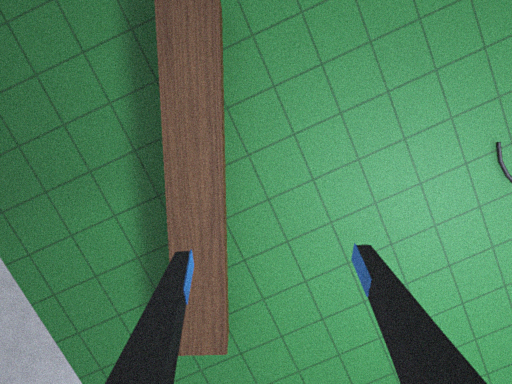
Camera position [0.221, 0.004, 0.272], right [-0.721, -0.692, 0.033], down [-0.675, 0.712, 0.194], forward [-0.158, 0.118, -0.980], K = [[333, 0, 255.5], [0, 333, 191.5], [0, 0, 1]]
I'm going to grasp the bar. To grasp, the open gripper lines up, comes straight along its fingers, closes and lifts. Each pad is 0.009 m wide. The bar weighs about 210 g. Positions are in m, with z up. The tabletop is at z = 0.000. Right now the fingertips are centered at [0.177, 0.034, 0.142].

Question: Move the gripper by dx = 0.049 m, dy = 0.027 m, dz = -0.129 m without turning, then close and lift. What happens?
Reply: It's held firmly, and lifts cleanly.
